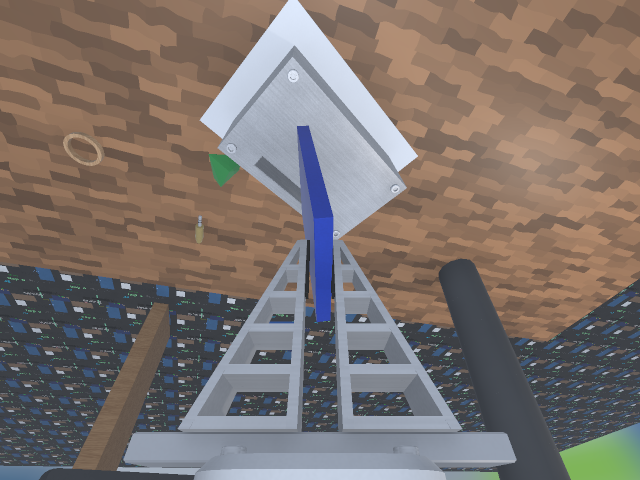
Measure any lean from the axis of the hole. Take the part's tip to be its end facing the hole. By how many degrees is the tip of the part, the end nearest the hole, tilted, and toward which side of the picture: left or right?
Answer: 4° to the left
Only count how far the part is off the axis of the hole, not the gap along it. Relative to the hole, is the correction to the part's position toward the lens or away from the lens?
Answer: Away from the lens
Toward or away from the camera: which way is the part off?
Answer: Toward the camera
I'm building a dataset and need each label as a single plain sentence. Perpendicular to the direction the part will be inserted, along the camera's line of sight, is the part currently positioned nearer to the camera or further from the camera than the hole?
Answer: It is positioned nearer to the camera.
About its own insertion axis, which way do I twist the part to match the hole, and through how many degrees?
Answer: Counterclockwise, through 43 degrees.
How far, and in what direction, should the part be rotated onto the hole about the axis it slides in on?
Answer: 43 degrees counterclockwise
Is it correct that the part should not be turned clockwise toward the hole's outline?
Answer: Yes
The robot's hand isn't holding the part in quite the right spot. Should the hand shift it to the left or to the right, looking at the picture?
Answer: It should shift it to the left.
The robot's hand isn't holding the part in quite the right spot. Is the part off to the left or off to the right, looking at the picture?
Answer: It's off to the right.
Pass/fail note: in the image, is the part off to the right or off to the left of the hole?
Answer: Off to the right
